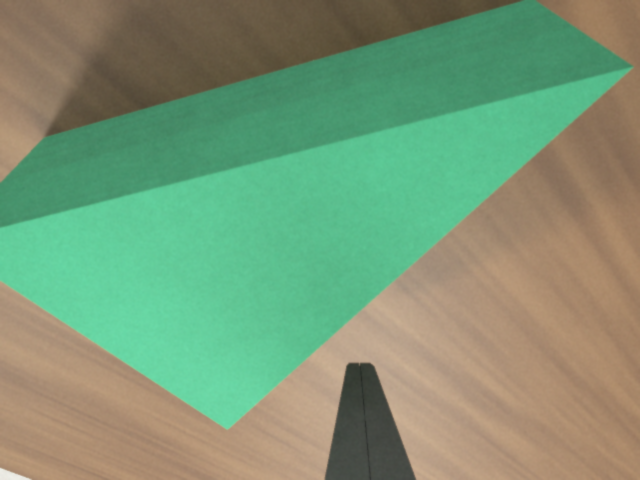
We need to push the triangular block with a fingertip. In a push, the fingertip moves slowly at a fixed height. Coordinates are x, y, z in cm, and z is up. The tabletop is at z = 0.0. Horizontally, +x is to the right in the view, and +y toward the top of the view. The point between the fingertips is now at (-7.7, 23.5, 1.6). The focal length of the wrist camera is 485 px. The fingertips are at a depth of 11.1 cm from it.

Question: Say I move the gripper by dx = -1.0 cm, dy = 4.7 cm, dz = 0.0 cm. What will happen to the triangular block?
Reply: It slides, and turns counterclockwise by about 20° (seen from above).

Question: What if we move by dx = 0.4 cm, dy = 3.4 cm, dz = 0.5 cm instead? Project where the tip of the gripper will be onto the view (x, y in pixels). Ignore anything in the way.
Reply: (392, 275)

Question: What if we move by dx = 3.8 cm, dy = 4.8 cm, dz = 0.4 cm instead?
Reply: (614, 207)

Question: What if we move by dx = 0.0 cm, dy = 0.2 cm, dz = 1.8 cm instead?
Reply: (365, 440)

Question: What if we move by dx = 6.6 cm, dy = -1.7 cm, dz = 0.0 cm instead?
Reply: (620, 411)
